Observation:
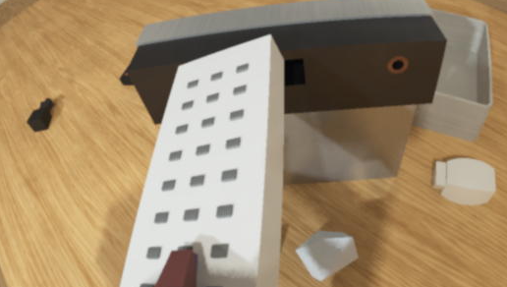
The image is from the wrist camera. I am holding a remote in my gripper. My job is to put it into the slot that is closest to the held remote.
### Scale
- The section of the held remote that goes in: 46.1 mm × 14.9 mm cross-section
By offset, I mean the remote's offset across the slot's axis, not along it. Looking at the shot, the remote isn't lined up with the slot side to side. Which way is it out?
Left
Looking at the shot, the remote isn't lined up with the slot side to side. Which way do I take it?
Right
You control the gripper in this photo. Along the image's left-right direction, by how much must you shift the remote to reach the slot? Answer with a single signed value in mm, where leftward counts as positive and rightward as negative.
-12.3 mm
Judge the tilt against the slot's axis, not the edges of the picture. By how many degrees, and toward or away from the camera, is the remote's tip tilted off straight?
3 degrees, toward the camera.
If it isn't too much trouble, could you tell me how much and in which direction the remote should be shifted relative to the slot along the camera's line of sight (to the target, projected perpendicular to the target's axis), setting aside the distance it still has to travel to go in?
9.2 mm away from the camera
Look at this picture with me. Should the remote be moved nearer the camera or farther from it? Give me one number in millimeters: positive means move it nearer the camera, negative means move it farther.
-9.2 mm
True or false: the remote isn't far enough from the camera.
True
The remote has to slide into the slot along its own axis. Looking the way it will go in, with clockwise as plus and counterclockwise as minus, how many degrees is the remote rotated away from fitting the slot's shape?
-15°
